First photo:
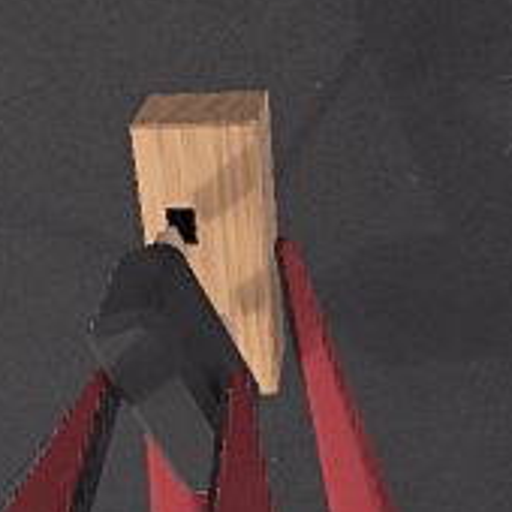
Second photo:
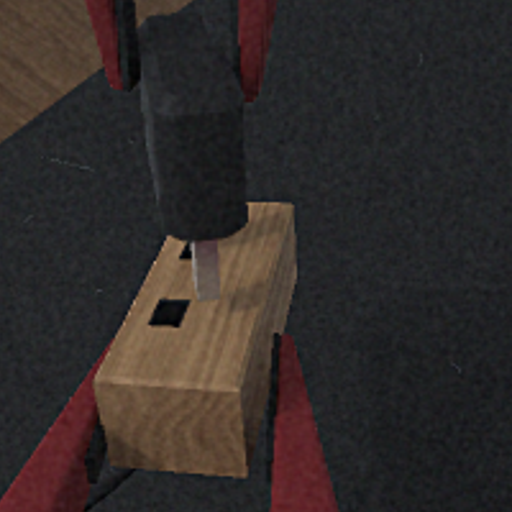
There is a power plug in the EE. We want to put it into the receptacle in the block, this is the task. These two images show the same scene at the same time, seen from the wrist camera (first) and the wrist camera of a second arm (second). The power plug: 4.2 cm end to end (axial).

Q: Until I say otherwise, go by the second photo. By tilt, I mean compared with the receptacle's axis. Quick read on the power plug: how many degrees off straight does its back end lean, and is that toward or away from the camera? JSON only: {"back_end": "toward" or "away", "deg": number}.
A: {"back_end": "toward", "deg": 4}
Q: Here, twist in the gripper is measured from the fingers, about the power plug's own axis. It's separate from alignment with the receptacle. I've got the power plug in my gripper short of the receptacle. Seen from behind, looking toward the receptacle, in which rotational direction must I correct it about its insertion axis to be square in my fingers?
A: Clockwise
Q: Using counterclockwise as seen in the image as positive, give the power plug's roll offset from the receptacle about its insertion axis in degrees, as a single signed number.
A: 21
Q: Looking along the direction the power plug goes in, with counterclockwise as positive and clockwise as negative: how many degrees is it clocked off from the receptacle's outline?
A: 21°
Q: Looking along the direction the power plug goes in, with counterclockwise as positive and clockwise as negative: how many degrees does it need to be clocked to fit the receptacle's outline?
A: -21°
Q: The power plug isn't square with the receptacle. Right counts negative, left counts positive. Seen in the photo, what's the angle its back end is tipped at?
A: -2°
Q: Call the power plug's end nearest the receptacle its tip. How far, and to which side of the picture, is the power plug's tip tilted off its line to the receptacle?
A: 2° to the left
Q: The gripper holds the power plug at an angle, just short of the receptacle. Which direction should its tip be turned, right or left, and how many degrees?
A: Right, 2 degrees
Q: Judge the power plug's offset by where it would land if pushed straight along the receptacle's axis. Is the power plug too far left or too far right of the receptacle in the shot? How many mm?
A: Right, 3 mm
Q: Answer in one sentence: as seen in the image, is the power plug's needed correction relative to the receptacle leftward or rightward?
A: Its needed correction is leftward.
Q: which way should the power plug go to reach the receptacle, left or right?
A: left
